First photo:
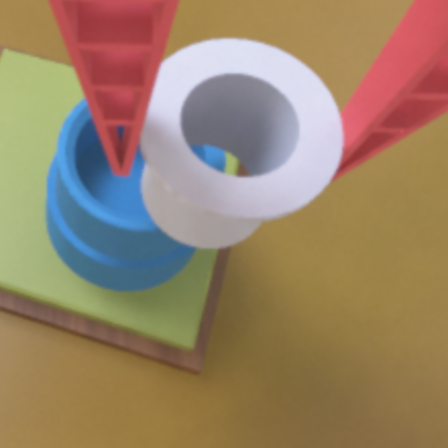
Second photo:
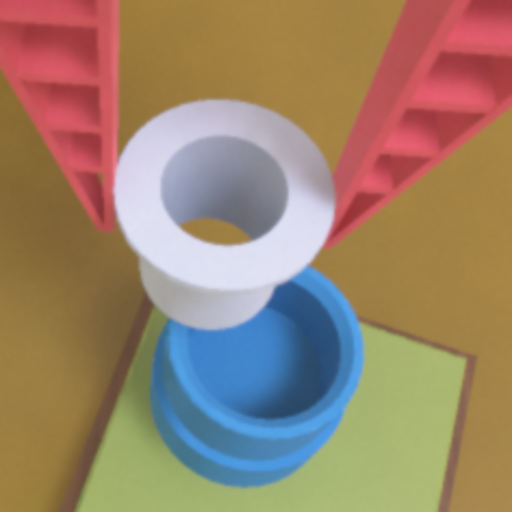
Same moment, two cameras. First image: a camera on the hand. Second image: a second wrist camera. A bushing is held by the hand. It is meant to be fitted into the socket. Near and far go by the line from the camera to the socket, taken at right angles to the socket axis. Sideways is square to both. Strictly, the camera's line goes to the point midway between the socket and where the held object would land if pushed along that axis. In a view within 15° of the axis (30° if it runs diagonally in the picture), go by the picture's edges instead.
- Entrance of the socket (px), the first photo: (140, 152)
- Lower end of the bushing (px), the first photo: (204, 189)
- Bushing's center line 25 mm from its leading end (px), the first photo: (234, 132)
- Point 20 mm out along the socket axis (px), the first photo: (153, 106)
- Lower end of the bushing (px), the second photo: (208, 265)
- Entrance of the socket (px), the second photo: (265, 339)
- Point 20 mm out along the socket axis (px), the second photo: (285, 299)
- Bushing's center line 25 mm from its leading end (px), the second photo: (222, 198)
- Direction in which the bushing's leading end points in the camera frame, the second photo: [0.01, 0.47, 0.89]
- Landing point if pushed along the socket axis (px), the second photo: (204, 279)
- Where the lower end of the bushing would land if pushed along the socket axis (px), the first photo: (198, 201)

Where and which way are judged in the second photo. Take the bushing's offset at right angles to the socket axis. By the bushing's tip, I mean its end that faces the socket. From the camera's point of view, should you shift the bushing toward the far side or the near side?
The near side

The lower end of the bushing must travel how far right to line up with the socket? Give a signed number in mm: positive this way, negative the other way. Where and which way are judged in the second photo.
+14.7

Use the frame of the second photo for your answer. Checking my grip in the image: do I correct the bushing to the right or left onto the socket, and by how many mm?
Right, 14.7 mm
